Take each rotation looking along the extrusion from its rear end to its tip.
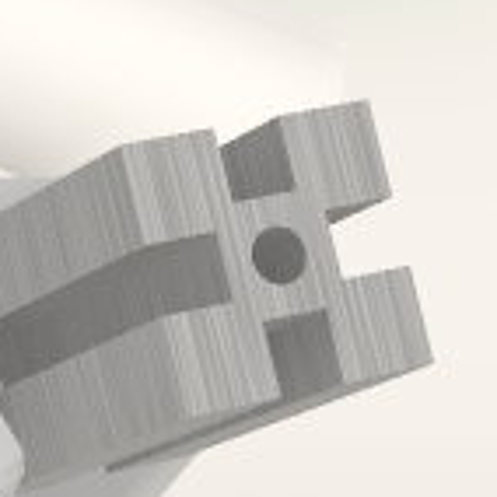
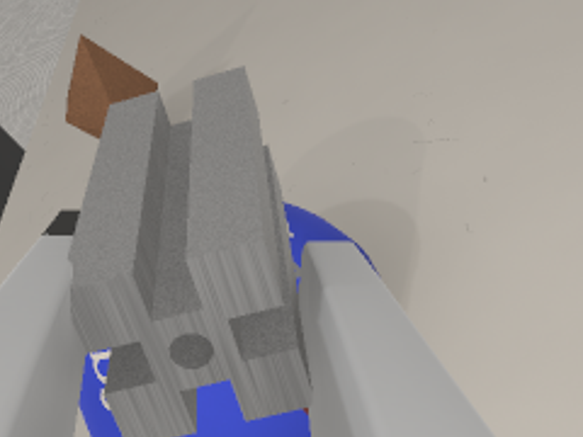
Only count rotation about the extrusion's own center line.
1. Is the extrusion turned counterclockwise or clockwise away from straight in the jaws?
Counterclockwise
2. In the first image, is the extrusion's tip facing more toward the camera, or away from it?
Toward
